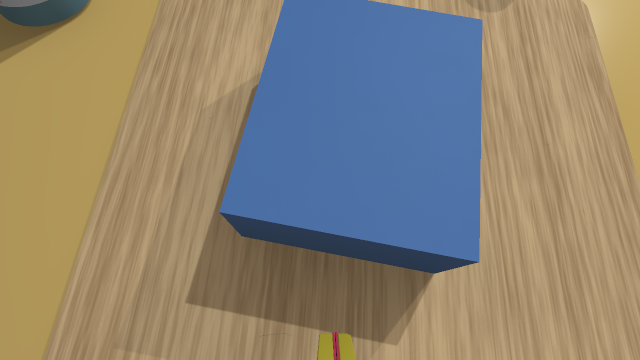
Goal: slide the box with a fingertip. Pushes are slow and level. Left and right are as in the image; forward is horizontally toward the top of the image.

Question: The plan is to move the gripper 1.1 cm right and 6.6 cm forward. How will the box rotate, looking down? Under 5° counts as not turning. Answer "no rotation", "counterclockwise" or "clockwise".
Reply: no rotation
